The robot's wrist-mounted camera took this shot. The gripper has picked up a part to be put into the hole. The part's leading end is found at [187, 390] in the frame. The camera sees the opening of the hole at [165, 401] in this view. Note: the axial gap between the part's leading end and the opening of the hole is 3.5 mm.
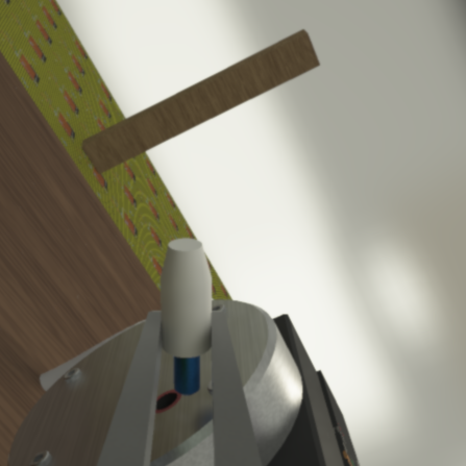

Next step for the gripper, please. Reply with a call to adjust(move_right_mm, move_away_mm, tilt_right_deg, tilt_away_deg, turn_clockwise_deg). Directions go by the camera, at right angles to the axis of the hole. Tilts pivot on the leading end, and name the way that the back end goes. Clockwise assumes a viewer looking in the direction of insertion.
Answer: adjust(-5.1, 7.6, -24, 11, 0)

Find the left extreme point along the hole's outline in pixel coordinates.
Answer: [154, 408]

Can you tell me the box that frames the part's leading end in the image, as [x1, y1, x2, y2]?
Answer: [177, 385, 196, 395]

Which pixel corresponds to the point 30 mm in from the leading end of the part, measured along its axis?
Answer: [185, 258]

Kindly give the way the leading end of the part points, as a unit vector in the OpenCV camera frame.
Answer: [0.00, 0.93, 0.36]

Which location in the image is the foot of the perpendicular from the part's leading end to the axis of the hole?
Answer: [158, 388]

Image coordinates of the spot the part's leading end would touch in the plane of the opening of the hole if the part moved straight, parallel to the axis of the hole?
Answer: [194, 403]

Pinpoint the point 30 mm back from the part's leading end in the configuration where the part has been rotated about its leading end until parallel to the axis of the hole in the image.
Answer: [118, 270]
